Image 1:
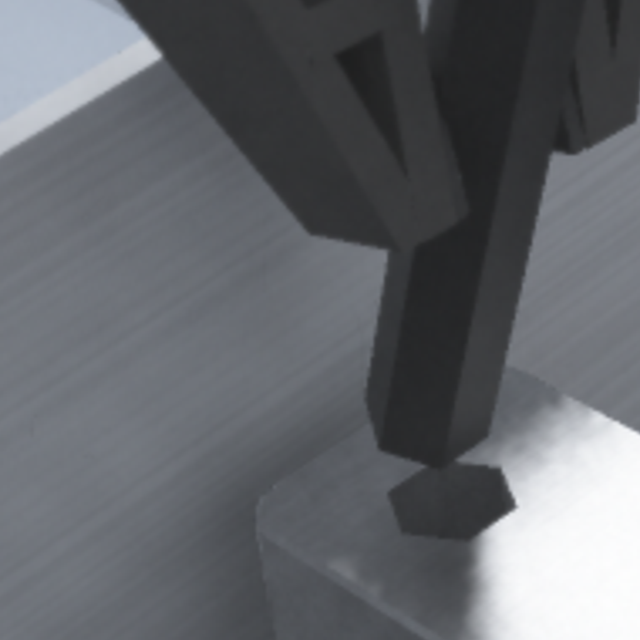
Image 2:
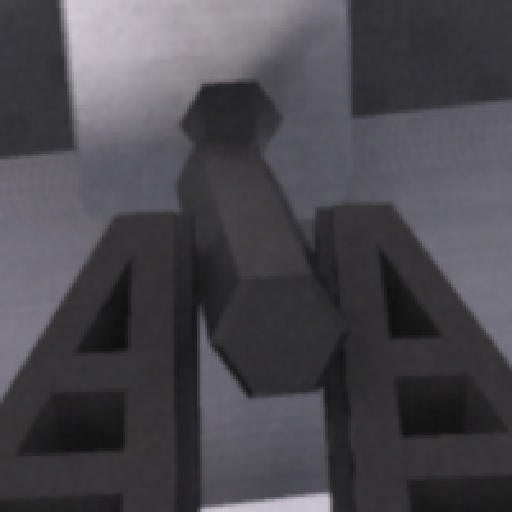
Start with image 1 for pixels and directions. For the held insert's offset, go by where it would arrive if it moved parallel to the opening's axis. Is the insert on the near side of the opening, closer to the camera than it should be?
No
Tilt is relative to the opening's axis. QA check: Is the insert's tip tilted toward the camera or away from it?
The tip is tilted 17° away from the camera.
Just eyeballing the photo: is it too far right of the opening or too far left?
It's too far left.
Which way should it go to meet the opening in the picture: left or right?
Right
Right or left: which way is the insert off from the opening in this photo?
It's off to the left.
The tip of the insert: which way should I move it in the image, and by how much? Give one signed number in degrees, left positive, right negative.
-10°
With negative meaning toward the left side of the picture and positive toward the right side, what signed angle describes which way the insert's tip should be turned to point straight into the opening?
+10°
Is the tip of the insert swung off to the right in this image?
No.
